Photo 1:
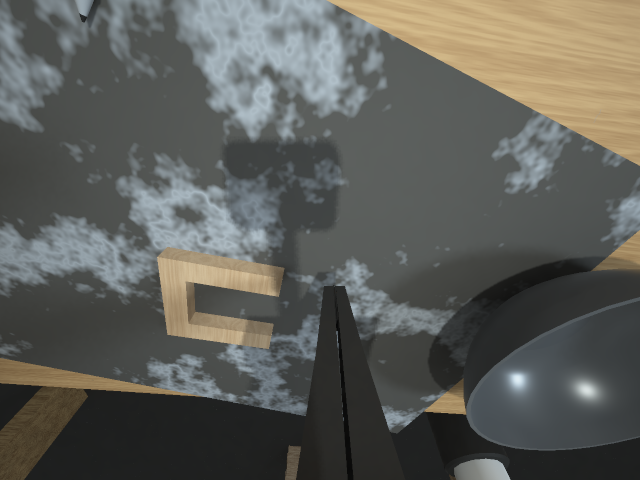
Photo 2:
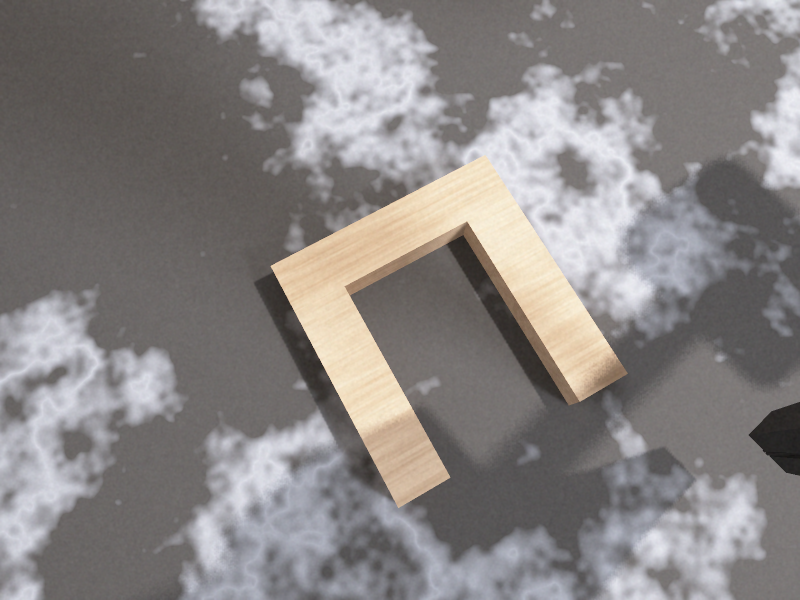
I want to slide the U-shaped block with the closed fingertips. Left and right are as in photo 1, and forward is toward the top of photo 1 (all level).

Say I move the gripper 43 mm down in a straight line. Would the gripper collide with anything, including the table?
Yes.
